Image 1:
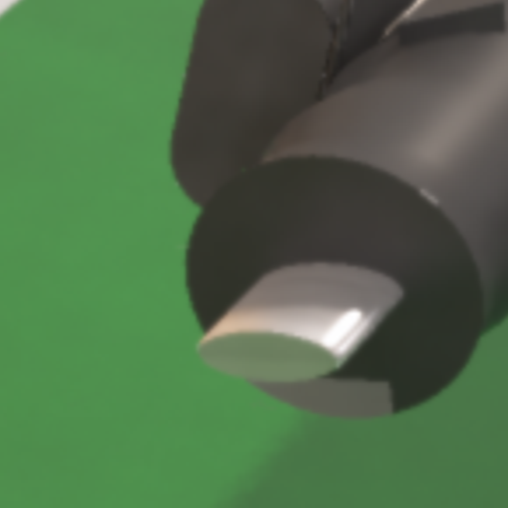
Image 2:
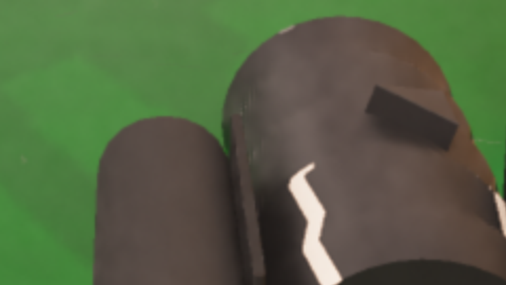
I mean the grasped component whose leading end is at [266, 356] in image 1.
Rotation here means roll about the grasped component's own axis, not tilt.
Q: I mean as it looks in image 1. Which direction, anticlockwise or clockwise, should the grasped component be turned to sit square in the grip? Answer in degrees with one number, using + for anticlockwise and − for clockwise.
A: -20
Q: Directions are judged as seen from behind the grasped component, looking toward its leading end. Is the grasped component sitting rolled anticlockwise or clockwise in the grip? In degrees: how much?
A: Clockwise, 20°
